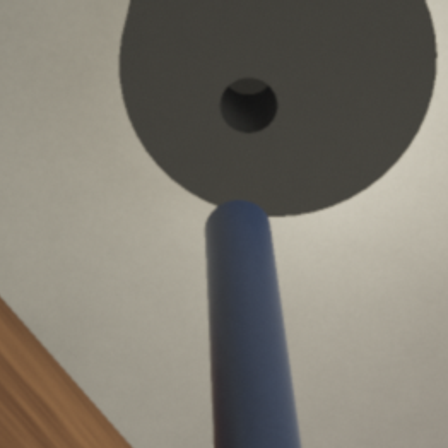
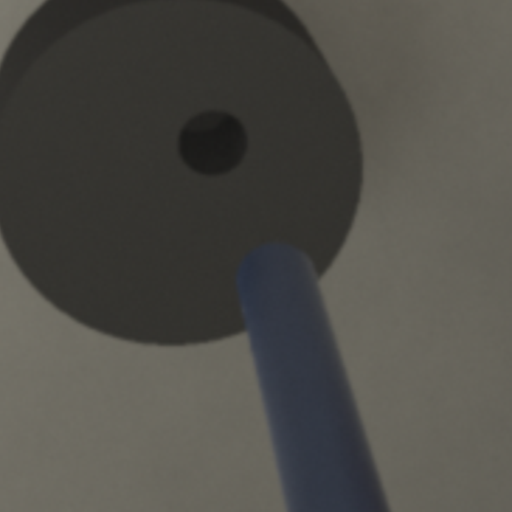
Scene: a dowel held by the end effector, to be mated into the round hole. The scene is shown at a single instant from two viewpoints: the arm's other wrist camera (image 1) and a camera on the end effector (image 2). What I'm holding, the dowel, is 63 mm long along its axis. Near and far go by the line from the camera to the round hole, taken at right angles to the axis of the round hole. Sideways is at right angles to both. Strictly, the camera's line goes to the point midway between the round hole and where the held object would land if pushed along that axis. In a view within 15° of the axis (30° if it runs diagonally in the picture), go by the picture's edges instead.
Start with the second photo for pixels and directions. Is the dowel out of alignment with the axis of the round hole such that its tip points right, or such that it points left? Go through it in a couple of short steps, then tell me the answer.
Tip at [276, 279]
30 mm back along its center line: [323, 457]
If it were straight, that would be at [342, 456]
The difference has a component of 17.6 px left
At about 12.93 px/mm, that's 17.6 / 12.93 = 1.4 mm
Its tail end leans asin(1.4 / 30) = 3° that way, so its tip points right
So: Right
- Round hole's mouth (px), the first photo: [248, 105]
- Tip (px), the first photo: [237, 230]
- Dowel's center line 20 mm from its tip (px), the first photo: [247, 332]
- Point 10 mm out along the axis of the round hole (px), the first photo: [249, 137]
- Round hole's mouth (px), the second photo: [212, 143]
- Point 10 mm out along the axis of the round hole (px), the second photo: [225, 178]
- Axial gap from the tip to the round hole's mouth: 33.8 mm
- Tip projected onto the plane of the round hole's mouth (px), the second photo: [225, 143]
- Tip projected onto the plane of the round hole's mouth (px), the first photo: [238, 106]
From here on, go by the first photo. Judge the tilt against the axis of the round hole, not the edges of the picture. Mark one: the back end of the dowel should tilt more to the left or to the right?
left
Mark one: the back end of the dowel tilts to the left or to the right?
right
